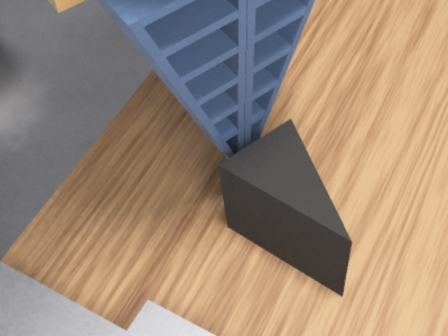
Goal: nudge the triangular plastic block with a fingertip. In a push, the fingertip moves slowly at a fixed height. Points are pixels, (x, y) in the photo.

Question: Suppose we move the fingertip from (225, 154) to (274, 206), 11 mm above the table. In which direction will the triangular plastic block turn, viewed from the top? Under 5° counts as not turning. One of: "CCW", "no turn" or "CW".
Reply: no turn
